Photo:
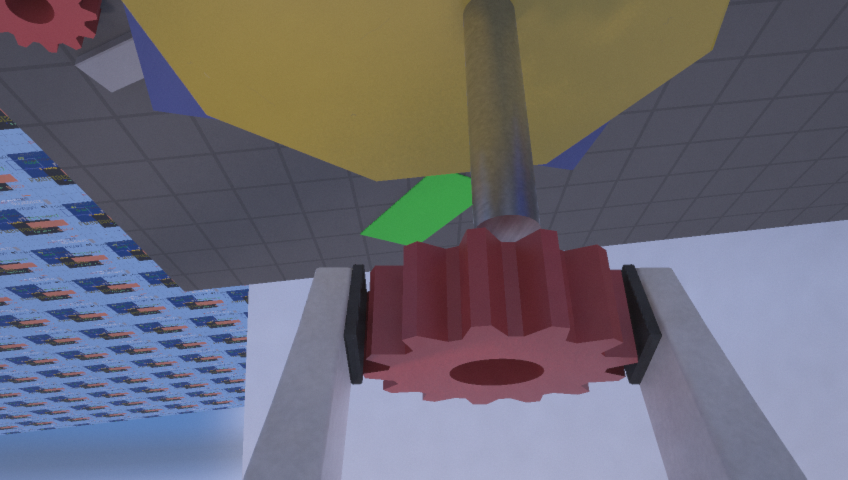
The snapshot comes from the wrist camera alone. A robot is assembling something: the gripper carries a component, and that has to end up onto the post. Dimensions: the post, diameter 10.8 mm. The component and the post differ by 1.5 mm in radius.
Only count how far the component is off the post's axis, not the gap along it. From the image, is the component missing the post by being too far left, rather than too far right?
Yes

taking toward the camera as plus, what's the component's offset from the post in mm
-2.6 mm

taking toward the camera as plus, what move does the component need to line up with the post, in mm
+2.6 mm

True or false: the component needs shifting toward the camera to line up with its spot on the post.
True
